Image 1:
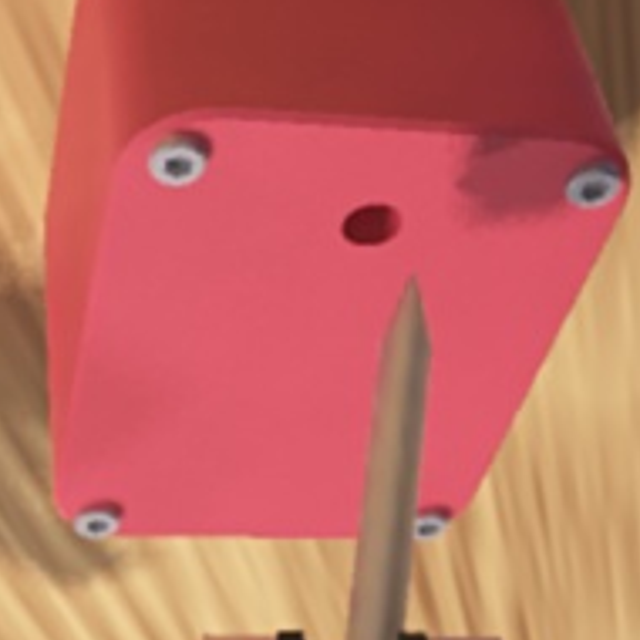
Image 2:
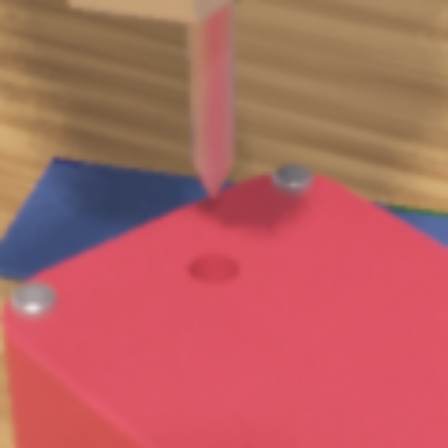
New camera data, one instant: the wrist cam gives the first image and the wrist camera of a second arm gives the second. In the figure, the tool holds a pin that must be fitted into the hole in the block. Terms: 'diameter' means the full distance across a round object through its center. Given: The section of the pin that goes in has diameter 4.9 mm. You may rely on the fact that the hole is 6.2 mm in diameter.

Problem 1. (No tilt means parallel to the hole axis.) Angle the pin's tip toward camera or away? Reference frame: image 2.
toward
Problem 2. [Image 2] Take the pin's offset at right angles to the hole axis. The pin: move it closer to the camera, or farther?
Closer
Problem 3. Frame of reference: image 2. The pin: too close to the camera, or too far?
Too far
